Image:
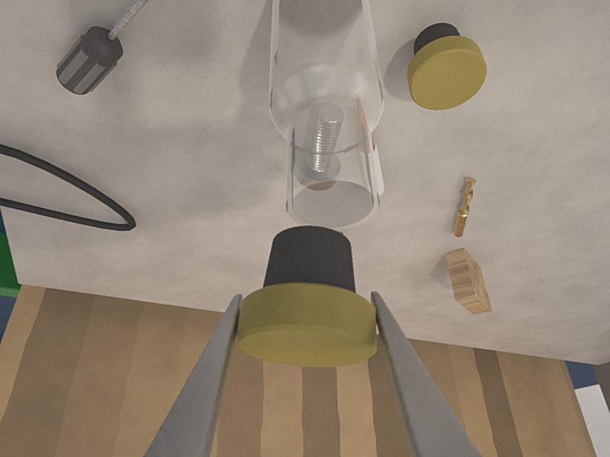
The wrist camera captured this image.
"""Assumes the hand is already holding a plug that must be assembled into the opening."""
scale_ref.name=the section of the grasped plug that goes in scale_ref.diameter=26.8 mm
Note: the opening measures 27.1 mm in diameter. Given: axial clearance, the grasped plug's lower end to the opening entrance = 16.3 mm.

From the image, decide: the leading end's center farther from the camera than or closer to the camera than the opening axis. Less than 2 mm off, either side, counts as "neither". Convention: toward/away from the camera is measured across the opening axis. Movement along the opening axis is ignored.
Closer
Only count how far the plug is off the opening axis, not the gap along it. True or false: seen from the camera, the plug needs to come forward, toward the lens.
False
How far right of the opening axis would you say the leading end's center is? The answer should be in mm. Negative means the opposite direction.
-7.3
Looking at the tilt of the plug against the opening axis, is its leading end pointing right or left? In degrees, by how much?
4 deg right
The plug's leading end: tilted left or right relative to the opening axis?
Right
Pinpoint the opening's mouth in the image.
(332,206)
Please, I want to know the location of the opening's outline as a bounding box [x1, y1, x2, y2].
[292, 180, 373, 227]
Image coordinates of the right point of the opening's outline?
(373,204)
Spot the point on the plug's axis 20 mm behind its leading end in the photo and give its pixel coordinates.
(308,308)
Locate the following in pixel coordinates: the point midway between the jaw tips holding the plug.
(306,297)
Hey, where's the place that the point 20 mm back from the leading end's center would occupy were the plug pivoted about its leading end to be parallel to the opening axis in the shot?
(313,308)
